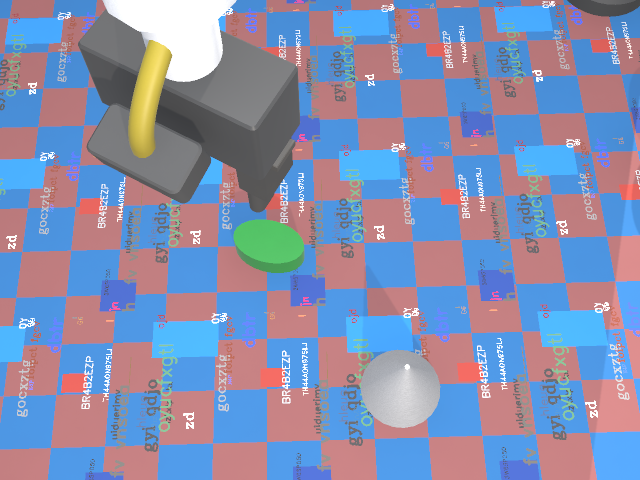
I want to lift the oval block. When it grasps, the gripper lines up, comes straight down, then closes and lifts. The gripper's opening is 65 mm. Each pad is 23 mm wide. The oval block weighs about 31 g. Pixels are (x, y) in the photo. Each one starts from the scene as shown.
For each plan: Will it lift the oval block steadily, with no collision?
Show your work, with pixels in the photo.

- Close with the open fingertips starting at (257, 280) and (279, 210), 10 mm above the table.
Way in: clear.
The fingers overlap it by 10 mm from their tips.
Width at the pads: 36 mm
Once gripped, the pads press on it head-on.
Weight: about 31 g
Center of mass: (269, 246), 1 mm horizontally from the middle of where it's gripped
The pads can hold that.
Answer: Yes.

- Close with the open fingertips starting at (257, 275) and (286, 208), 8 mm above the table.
Way in: clear.
The fingers overlap it by 12 mm from their tips.
Width at the pads: 36 mm
Once gripped, the pads press on it head-on.
Weight: about 31 g
Center of mass: (269, 246), 0 mm horizontally from the middle of where it's gripped
The pads can hold that.
Answer: Yes.
